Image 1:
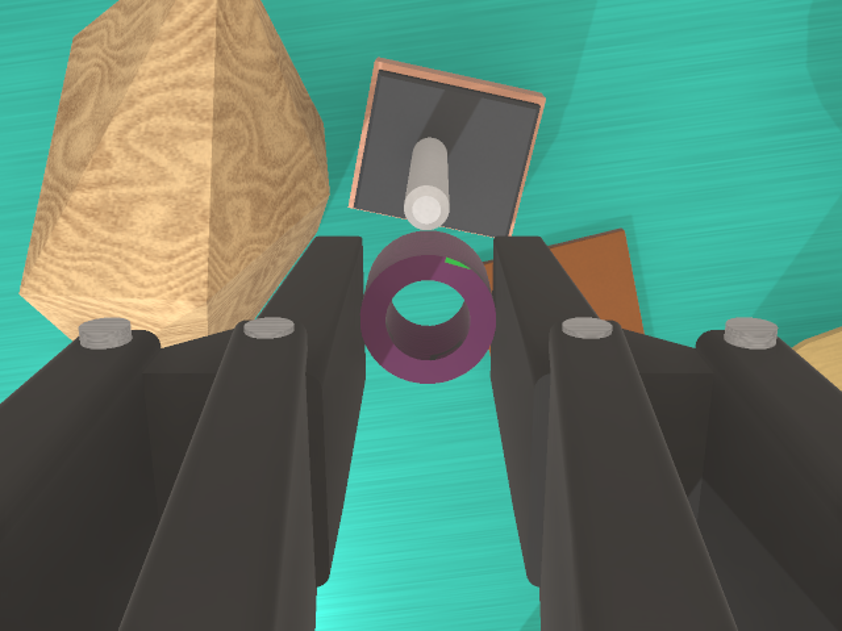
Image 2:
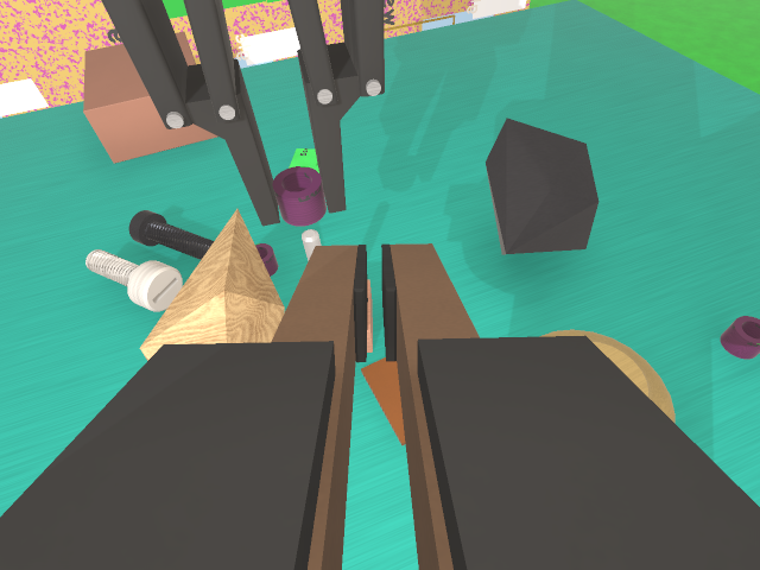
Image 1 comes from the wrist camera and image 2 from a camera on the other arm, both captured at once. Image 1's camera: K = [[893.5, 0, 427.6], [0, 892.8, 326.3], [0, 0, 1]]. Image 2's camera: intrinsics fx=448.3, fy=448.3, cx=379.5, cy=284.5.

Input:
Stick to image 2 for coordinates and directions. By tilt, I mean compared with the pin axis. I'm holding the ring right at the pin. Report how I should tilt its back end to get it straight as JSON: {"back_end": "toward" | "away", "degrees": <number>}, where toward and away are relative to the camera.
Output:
{"back_end": "toward", "degrees": 2}
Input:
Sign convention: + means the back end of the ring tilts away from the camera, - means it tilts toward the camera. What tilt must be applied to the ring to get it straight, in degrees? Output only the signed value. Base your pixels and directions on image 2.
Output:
-2
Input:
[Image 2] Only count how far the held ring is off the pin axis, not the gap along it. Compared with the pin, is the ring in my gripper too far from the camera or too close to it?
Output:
It's too close to the camera.
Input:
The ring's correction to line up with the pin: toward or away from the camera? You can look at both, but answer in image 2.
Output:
Away
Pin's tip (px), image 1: [426, 210]
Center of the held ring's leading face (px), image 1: [428, 289]
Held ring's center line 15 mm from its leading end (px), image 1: [428, 320]
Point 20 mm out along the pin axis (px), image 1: [424, 240]
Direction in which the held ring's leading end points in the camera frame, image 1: [0.00, -0.33, 0.94]
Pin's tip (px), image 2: [309, 233]
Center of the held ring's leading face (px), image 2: [303, 210]
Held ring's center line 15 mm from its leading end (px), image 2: [297, 182]
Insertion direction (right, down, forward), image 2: [0.05, 0.58, 0.82]
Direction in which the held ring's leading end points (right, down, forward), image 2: [0.04, 0.60, 0.80]
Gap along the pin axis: 22.3 mm
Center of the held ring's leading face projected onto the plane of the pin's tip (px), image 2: [312, 245]
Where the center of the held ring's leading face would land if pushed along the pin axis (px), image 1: [429, 250]
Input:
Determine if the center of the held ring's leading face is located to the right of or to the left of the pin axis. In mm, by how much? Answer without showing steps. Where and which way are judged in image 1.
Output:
Right, 0.5 mm
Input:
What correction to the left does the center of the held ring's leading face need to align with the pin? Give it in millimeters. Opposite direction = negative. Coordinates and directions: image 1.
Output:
0.5
